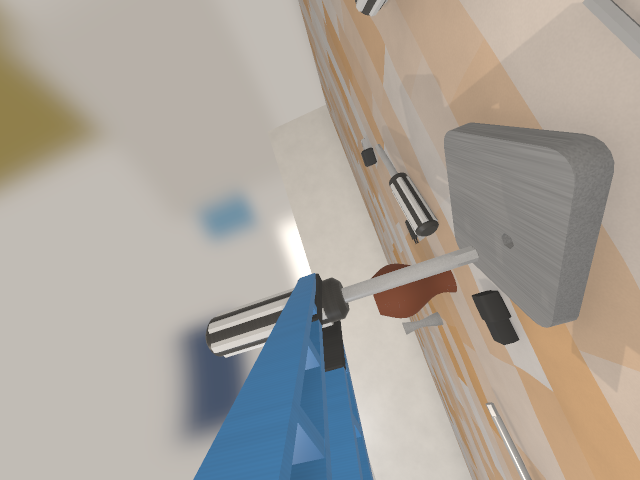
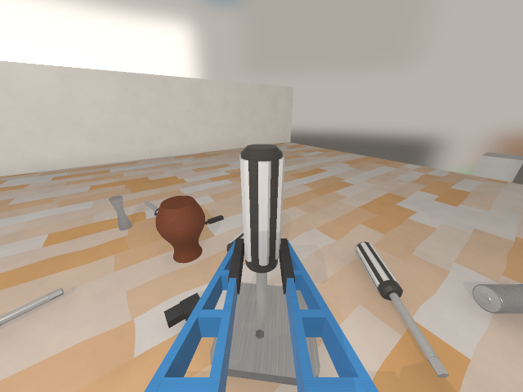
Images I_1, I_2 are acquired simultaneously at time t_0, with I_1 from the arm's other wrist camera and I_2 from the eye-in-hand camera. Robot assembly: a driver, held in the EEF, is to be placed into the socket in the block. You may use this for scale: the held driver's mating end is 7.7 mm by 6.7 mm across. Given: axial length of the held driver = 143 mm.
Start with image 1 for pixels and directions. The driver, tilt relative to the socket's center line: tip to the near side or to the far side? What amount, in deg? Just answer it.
0°
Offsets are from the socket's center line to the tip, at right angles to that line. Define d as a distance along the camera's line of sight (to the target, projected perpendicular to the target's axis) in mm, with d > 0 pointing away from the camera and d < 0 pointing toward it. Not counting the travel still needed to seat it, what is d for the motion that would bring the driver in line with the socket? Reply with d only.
3
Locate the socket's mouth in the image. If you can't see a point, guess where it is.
(507, 241)
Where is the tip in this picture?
(475, 253)
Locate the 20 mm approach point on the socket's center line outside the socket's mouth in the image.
(464, 255)
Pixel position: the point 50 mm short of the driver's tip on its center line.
(373, 286)
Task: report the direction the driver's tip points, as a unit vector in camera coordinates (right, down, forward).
[0.93, -0.34, -0.15]
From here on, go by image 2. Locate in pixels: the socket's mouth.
(259, 333)
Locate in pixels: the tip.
(261, 325)
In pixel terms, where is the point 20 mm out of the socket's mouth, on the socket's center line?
(259, 319)
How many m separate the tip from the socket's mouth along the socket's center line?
0.017 m
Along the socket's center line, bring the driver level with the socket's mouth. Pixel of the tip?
(261, 337)
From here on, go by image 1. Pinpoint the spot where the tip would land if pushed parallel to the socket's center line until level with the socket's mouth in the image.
(512, 241)
